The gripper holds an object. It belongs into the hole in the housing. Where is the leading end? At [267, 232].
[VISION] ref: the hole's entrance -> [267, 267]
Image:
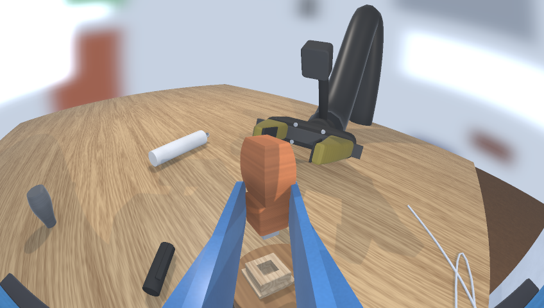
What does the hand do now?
It's lined up and straight, so guide it straight in.

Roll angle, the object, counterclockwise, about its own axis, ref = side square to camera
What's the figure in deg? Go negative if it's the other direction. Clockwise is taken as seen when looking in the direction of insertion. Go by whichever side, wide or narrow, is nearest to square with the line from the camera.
28.9

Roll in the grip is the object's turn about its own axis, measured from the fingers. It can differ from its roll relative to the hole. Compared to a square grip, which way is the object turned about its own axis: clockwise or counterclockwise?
Counterclockwise

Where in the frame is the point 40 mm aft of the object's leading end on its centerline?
[266, 152]

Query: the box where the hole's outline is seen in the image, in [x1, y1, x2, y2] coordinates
[256, 259, 279, 276]

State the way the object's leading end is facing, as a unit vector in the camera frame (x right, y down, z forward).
[0.00, 0.95, 0.30]

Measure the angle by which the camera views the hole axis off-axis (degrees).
42.1°

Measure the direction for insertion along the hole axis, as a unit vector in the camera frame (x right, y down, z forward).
[0.00, 0.95, 0.31]

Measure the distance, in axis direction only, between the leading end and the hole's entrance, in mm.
25 mm

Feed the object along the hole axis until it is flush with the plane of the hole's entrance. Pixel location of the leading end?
[267, 267]
